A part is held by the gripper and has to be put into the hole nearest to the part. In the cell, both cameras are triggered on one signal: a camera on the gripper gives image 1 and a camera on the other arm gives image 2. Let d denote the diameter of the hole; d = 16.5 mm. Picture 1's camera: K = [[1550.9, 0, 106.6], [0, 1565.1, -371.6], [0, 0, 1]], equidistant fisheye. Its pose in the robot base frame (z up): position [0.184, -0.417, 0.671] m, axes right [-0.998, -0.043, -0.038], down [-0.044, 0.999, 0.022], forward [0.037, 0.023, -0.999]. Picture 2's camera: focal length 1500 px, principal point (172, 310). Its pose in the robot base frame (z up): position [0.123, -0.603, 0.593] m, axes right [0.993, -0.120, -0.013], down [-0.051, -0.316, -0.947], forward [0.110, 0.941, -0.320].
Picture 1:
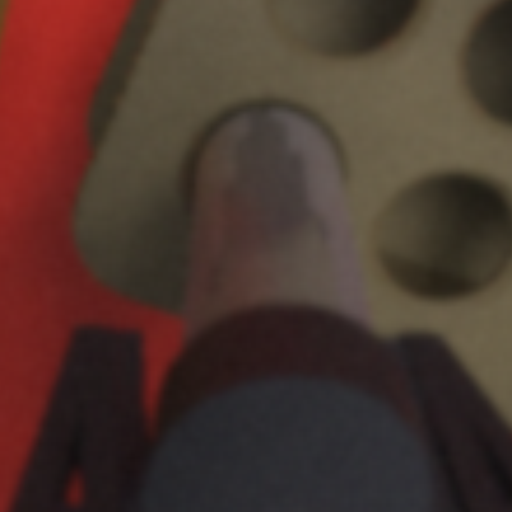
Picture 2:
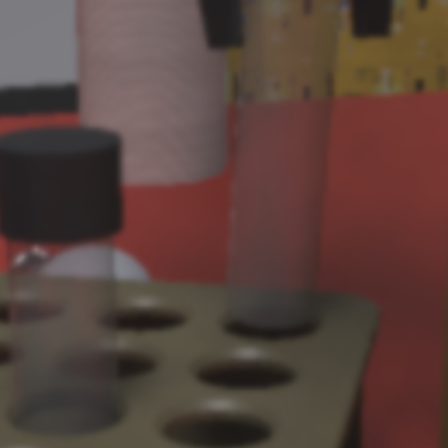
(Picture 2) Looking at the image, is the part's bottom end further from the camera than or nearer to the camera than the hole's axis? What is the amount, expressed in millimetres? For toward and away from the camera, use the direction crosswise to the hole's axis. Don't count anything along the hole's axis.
Nearer, 1.0 mm
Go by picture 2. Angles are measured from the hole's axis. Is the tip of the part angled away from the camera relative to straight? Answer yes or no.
yes
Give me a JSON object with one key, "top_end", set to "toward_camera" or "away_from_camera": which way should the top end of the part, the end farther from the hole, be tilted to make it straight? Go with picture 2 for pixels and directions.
{"top_end": "away_from_camera"}
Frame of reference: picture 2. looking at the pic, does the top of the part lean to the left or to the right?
right
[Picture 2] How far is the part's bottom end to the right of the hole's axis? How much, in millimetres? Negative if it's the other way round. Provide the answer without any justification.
0.0
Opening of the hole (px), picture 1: (264, 176)
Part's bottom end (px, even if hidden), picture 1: (267, 174)
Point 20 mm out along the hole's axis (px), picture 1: (275, 247)
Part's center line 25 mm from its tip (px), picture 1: (272, 248)
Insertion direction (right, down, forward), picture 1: [0.04, -0.02, 1.00]
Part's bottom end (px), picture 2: (269, 315)
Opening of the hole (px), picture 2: (269, 322)
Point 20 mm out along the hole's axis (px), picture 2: (270, 214)
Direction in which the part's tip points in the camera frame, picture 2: [-0.04, 0.92, 0.38]
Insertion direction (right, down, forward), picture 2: [0.01, 0.95, 0.32]
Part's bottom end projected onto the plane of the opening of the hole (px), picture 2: (269, 324)
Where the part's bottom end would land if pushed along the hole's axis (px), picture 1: (266, 169)
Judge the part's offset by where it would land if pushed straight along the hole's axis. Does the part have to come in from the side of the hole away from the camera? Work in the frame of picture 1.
No
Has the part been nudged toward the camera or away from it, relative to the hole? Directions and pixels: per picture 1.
Toward it
